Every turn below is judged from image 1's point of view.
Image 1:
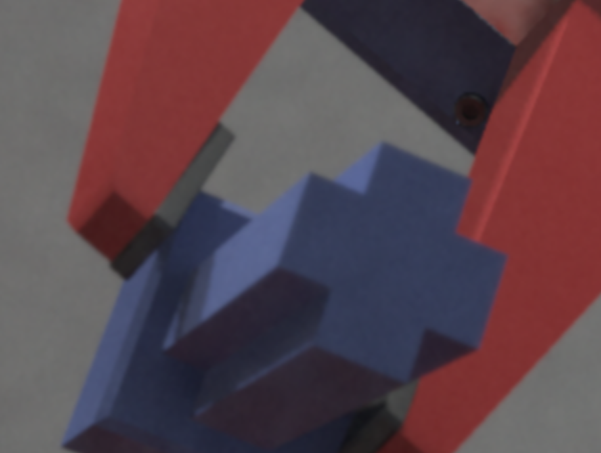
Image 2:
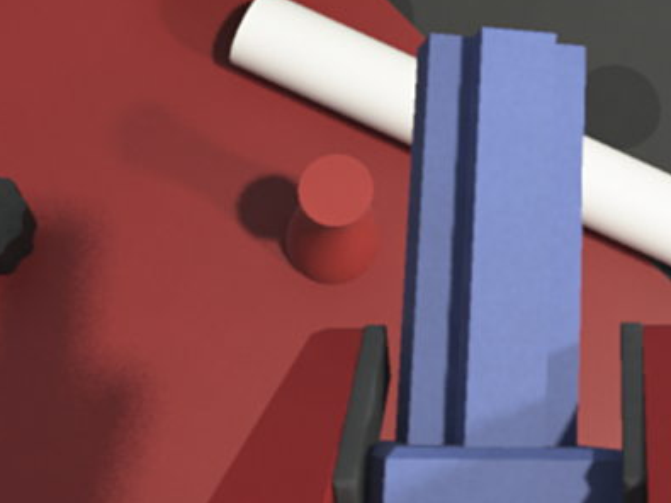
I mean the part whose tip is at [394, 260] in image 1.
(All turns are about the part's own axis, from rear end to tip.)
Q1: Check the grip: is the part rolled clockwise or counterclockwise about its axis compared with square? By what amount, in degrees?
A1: 18° counterclockwise
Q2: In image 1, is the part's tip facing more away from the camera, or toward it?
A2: Toward
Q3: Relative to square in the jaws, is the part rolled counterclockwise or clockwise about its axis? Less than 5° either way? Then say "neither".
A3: Counterclockwise
